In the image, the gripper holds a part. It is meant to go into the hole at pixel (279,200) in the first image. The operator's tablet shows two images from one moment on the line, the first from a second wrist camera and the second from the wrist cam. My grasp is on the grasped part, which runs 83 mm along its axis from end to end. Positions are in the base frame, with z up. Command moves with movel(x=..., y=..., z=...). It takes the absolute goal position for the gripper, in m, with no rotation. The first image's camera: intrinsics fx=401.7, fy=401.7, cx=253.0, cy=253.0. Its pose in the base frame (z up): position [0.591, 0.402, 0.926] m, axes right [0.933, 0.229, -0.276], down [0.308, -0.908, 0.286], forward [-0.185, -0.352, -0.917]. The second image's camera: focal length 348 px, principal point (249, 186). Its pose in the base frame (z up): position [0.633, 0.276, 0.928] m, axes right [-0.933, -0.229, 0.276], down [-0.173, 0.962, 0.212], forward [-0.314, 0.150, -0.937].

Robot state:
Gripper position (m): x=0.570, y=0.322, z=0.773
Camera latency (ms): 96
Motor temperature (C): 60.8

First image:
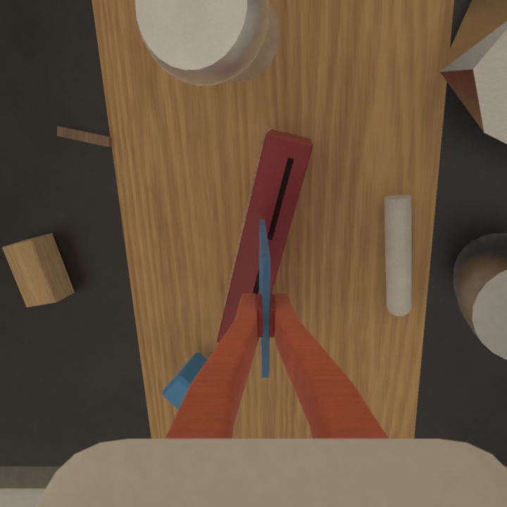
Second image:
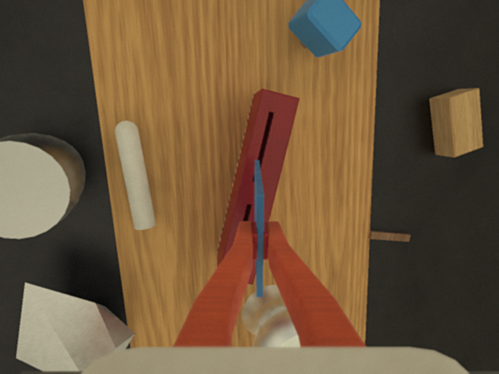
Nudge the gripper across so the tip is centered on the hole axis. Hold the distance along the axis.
movel(x=0.571, y=0.357, z=0.773)

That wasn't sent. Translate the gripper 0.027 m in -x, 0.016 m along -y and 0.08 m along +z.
movel(x=0.543, y=0.306, z=0.853)

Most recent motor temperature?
60.8 C
